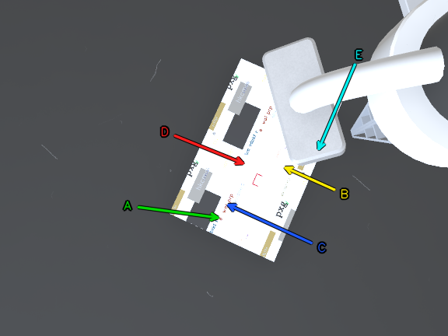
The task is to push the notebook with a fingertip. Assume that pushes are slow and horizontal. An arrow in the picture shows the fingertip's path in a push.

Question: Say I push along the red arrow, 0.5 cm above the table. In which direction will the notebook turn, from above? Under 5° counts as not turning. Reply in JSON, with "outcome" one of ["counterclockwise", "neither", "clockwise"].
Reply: {"outcome": "counterclockwise"}
